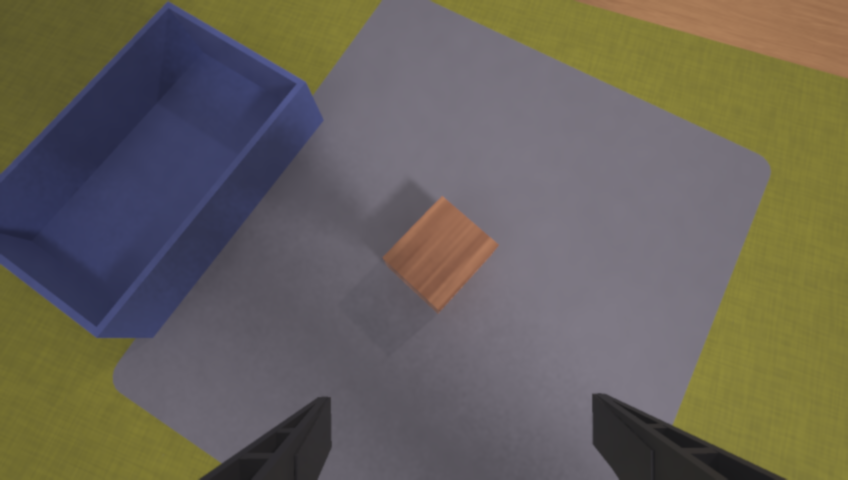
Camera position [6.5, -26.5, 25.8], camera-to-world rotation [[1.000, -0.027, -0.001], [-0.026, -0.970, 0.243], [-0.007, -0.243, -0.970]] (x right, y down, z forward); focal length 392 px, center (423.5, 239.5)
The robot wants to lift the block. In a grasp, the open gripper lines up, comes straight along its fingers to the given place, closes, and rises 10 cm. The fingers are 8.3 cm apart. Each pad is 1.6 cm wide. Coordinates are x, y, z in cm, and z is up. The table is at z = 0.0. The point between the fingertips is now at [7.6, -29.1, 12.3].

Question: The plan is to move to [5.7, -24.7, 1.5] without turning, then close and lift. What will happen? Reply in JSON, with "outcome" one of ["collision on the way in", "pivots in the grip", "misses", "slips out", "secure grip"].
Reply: {"outcome": "slips out"}

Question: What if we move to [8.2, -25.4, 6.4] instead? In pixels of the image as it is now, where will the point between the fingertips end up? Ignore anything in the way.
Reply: [460, 312]

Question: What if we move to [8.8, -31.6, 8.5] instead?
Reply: [486, 468]

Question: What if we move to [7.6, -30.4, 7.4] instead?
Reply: [453, 430]

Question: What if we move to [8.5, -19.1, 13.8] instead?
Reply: [477, 113]

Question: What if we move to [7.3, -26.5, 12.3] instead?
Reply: [448, 337]
